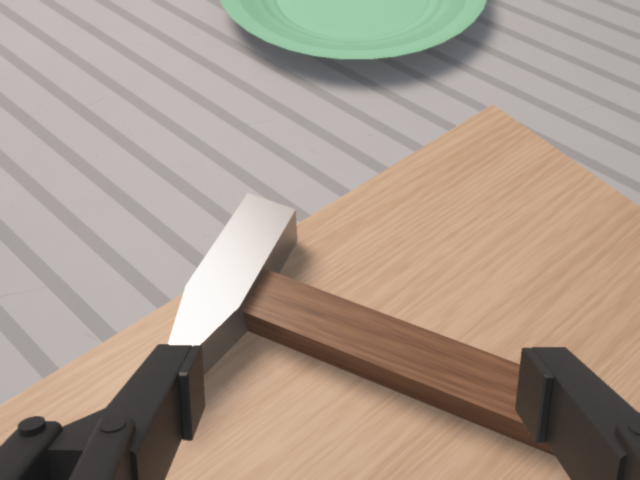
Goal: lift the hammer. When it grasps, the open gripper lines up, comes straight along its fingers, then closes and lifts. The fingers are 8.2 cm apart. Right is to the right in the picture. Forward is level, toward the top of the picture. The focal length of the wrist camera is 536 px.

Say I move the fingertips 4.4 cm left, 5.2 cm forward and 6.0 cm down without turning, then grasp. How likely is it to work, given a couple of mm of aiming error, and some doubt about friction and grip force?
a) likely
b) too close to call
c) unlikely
c

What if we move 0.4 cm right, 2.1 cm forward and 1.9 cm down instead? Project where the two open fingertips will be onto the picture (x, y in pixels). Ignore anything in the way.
(236, 333) and (497, 335)

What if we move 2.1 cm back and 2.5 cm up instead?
(168, 433) and (577, 436)
